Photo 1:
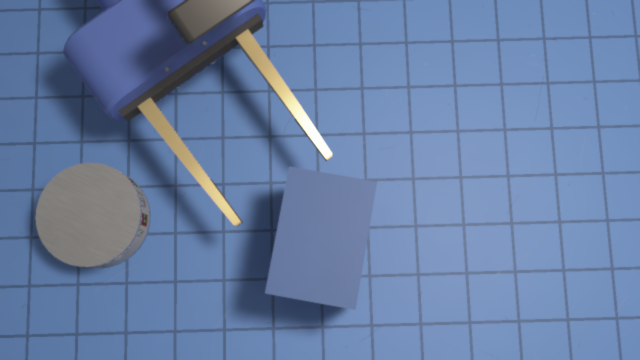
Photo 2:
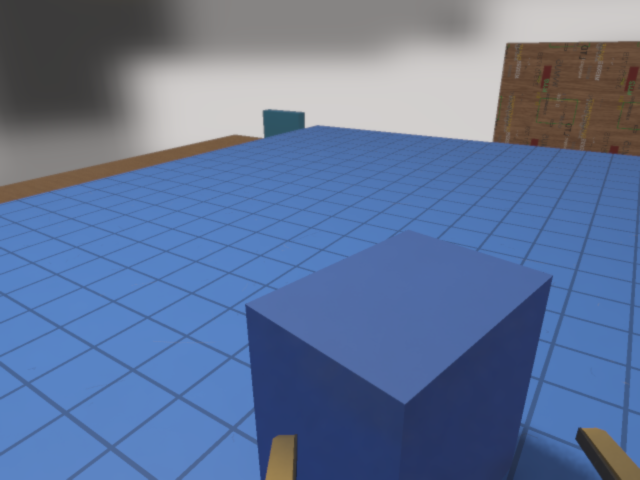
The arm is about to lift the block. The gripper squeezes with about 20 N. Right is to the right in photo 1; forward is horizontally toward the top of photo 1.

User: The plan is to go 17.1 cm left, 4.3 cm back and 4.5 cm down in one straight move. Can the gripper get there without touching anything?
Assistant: No.
